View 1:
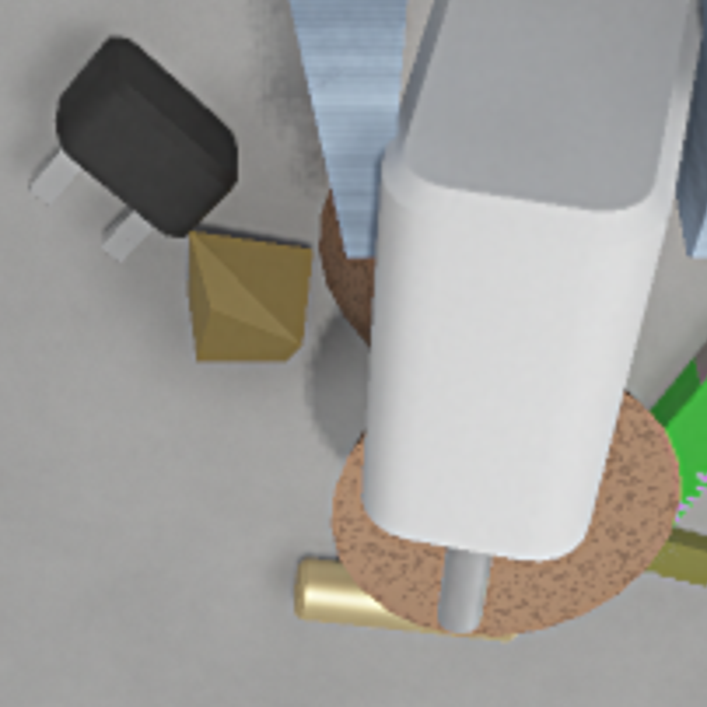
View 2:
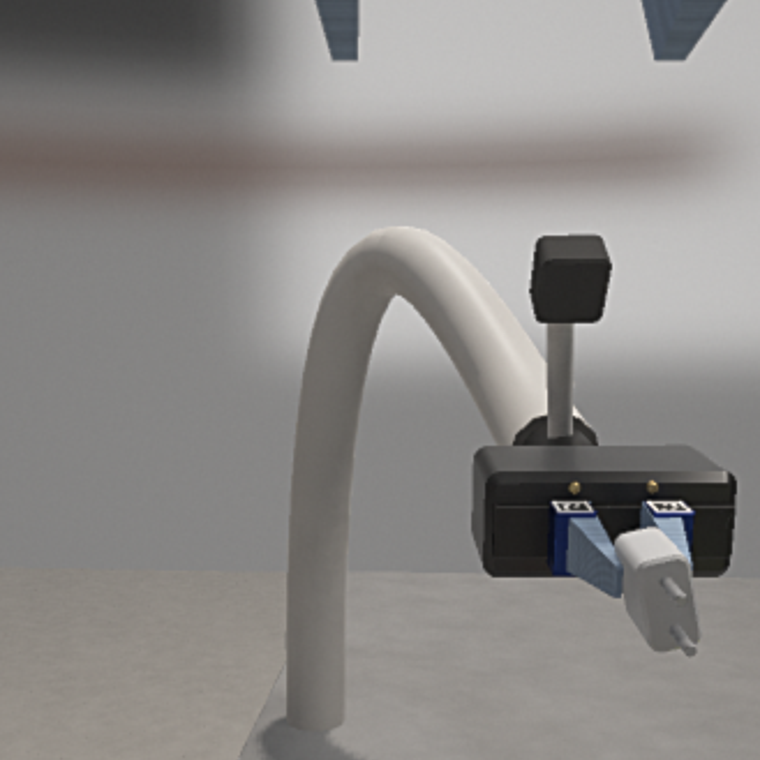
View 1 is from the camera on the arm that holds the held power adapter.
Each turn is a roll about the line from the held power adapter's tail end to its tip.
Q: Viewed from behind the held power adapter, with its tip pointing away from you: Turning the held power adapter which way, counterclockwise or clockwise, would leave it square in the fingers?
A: Counterclockwise

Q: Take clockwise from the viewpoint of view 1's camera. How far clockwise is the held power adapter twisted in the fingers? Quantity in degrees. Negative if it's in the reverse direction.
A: 13
